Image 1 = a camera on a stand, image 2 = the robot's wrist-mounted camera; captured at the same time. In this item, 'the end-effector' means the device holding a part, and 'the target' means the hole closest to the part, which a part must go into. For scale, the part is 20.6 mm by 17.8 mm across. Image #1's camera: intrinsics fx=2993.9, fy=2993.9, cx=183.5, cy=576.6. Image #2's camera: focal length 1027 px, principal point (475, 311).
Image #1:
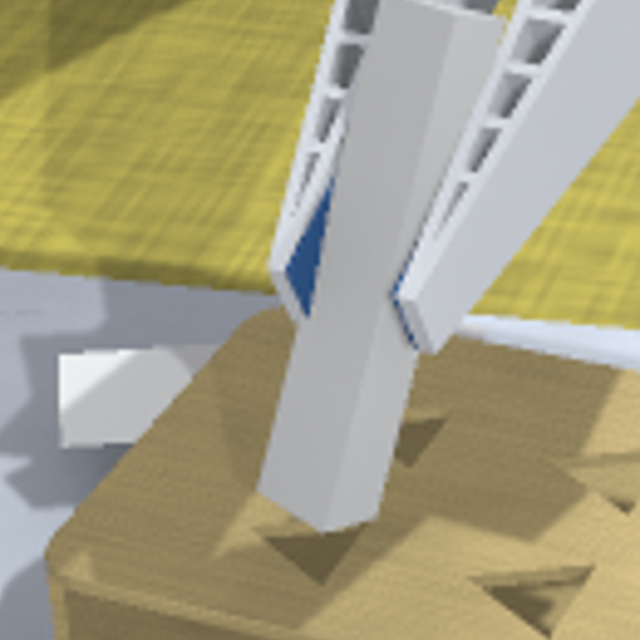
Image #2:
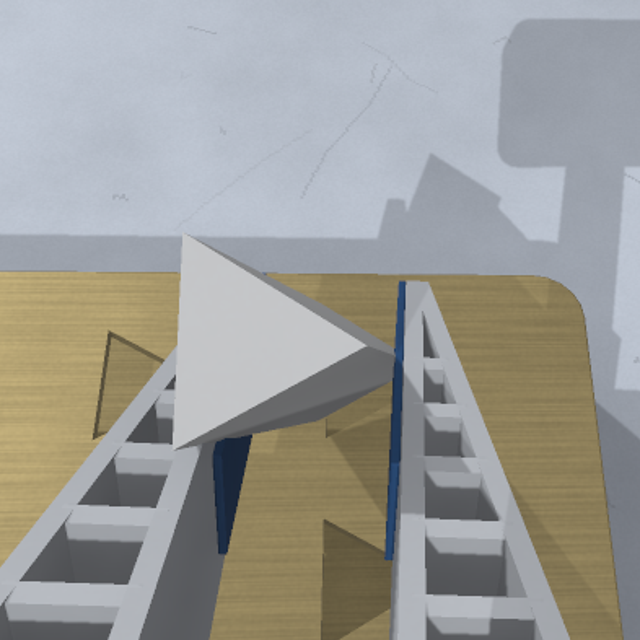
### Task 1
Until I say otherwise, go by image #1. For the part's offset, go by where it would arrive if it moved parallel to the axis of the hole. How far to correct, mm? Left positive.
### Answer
1.0 mm

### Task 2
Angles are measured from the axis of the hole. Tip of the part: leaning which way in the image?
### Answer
Left

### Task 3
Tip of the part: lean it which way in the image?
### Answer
Right

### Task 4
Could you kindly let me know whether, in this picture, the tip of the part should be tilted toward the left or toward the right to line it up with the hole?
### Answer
The tip should be tilted toward the right.

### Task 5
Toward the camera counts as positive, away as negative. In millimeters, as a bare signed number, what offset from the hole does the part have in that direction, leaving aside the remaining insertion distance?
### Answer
1.2

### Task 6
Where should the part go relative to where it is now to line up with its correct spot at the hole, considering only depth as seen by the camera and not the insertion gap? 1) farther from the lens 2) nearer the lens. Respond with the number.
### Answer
1

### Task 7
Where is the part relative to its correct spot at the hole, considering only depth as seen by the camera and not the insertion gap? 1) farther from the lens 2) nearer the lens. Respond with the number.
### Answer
2

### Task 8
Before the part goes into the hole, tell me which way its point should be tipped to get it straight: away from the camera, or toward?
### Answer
Away

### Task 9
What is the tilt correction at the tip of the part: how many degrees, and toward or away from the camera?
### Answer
21° away from the camera

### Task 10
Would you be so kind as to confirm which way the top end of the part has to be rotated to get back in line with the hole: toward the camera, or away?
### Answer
Toward
